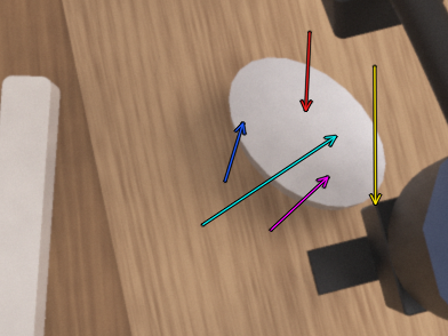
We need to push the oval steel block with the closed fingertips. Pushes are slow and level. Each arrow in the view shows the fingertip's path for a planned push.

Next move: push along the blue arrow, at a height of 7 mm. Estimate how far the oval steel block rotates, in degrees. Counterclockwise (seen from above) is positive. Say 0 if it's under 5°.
-21
